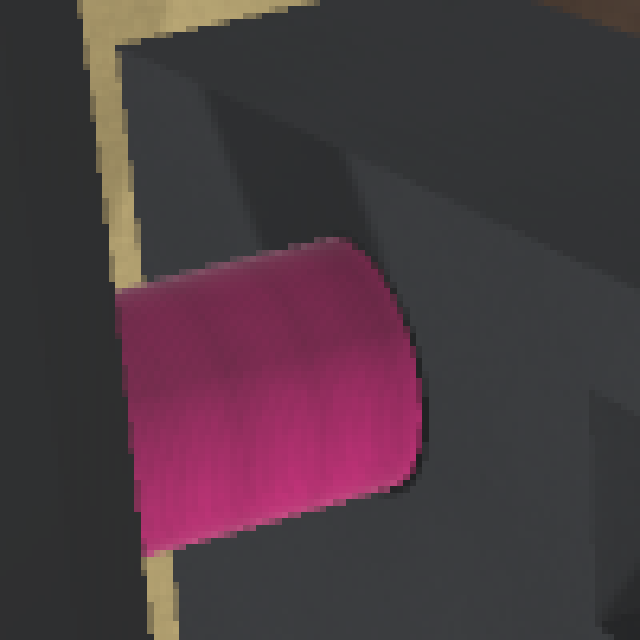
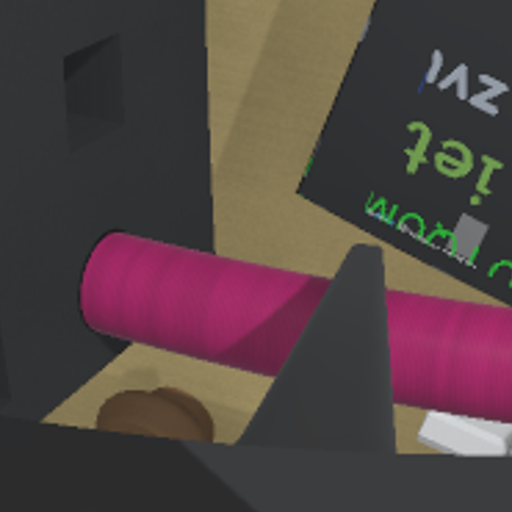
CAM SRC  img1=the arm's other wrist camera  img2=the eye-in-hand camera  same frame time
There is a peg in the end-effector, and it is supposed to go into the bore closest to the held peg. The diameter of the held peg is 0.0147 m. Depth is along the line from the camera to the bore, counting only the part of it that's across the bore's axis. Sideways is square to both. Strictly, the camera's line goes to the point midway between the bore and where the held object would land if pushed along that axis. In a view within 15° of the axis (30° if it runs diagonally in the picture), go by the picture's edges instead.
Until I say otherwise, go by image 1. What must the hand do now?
It's lined up and straight, so slide it straight in.
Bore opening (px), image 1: (360, 364)
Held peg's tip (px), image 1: (357, 363)
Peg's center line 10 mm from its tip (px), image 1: (200, 404)
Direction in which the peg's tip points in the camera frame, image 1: [0.95, -0.24, 0.19]
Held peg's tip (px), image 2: (110, 282)
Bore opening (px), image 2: (109, 281)
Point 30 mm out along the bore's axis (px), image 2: (307, 329)
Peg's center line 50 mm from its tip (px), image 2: (460, 358)
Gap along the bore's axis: 0.2 mm
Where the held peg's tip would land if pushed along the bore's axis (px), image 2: (109, 282)
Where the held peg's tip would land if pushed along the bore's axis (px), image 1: (360, 362)
